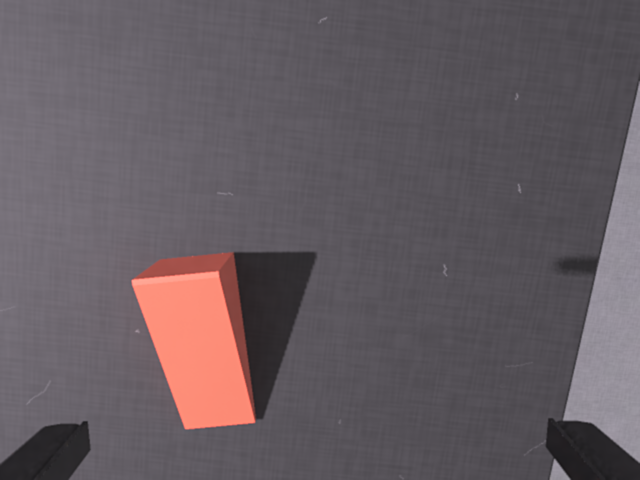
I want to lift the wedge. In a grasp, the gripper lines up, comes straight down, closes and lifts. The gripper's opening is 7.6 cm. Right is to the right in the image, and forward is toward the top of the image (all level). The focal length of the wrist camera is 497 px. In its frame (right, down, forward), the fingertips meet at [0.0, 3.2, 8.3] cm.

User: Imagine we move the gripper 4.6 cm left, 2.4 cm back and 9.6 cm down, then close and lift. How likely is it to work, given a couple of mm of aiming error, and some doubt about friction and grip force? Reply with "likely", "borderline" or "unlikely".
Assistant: borderline

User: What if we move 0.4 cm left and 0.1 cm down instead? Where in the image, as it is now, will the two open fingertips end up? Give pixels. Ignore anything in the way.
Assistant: [68, 432] and [520, 429]

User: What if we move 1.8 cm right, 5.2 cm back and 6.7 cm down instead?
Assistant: [254, 461] and [492, 460]
